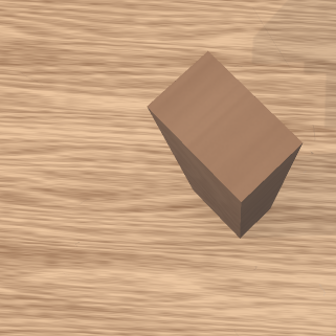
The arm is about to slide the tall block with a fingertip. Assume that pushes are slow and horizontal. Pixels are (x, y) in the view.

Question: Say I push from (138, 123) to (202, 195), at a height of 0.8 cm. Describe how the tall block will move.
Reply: It slides, and turns counterclockwise by about 20° (seen from above).
